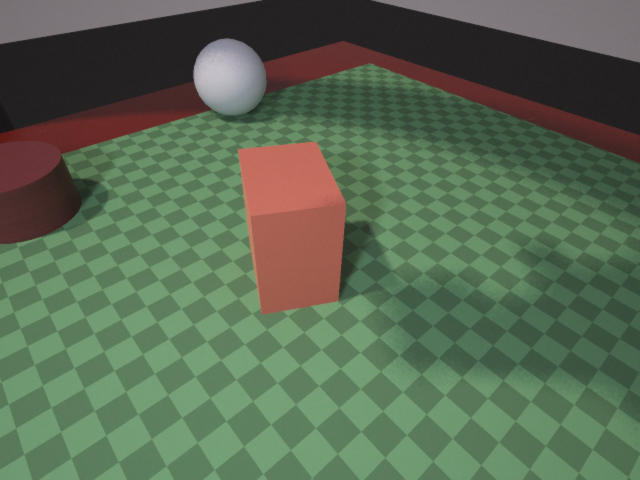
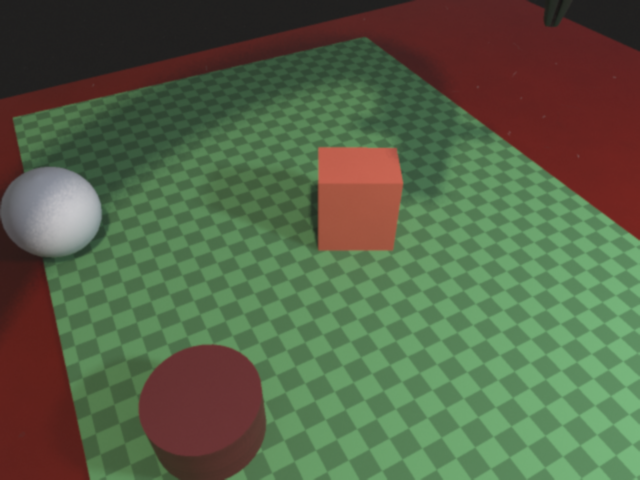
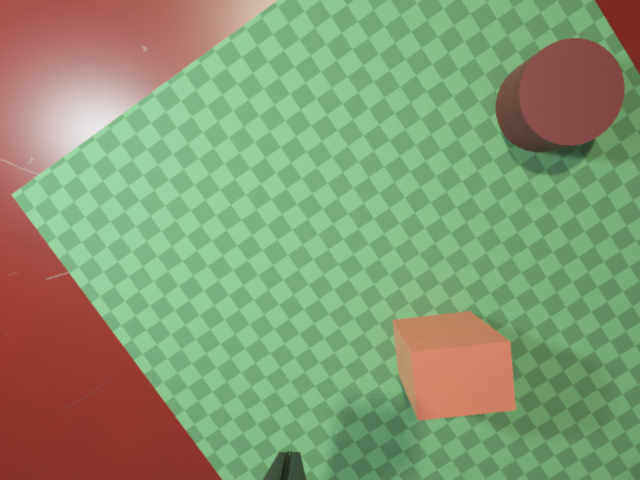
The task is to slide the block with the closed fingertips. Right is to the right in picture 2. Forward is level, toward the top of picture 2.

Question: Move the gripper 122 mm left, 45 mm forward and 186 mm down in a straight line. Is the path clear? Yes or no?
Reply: No
